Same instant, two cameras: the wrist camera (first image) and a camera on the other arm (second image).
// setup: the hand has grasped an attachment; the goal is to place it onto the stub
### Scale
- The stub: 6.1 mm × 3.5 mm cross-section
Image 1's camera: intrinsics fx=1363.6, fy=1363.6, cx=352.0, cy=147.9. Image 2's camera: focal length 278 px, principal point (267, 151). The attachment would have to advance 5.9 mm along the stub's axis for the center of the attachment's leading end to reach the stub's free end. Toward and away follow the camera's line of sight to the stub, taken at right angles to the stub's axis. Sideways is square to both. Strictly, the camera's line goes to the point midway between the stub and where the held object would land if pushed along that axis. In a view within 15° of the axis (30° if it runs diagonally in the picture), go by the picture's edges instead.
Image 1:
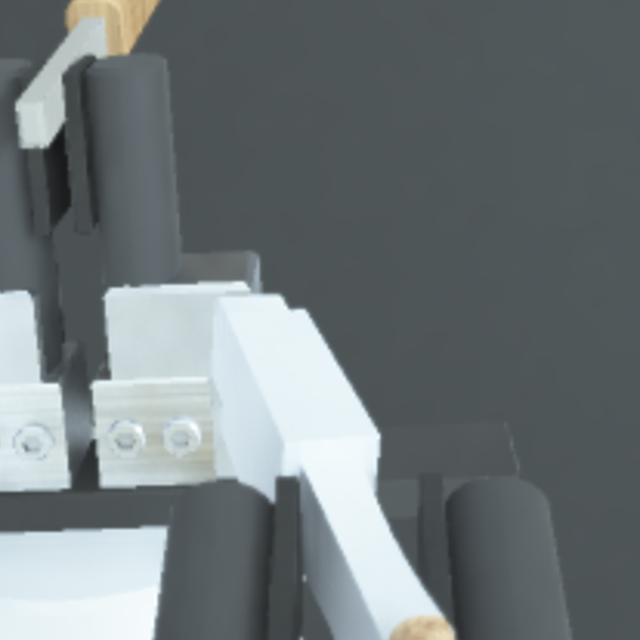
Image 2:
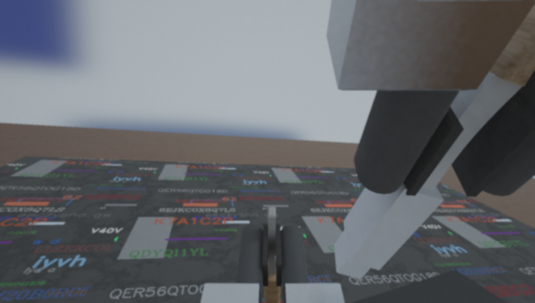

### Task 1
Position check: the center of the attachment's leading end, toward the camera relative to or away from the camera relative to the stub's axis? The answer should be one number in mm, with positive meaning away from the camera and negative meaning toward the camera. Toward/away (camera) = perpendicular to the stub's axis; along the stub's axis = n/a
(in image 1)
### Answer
15
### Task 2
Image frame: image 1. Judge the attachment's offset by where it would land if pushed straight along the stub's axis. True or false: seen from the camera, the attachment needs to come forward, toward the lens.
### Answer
True
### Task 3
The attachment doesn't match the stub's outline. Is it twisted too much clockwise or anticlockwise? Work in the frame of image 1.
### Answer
clockwise
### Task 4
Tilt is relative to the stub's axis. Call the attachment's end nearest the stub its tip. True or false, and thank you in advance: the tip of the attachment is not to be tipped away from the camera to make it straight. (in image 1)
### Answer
True
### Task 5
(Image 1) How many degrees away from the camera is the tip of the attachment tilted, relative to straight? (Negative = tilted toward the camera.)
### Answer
7°
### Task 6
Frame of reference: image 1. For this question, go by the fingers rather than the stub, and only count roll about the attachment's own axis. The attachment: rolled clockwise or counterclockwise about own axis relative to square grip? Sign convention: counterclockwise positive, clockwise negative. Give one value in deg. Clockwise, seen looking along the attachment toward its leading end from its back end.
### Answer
-5
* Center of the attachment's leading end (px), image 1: (246, 335)
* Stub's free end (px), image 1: (30, 127)
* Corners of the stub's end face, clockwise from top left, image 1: (15, 106), (40, 105), (45, 147), (20, 149)
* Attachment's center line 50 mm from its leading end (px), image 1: (346, 550)
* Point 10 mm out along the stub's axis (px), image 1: (12, 152)
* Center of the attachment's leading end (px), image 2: (346, 261)
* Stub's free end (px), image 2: (271, 211)
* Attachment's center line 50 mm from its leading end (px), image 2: (430, 151)
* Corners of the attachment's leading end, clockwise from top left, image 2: (333, 244), (356, 250), (361, 279), (336, 273)
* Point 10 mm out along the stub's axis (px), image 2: (271, 195)
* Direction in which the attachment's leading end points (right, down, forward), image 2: [-0.25, 0.78, 0.58]
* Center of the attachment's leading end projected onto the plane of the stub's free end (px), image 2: (344, 270)
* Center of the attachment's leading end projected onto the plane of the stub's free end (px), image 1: (249, 315)
